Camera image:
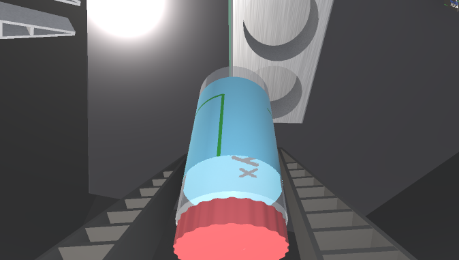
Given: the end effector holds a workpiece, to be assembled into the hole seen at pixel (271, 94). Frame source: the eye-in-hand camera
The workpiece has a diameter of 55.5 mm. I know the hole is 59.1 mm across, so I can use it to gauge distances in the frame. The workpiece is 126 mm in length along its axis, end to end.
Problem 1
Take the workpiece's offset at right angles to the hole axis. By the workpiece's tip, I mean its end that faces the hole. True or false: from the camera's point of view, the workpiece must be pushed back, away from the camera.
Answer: True
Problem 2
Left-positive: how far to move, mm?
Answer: -32.6 mm
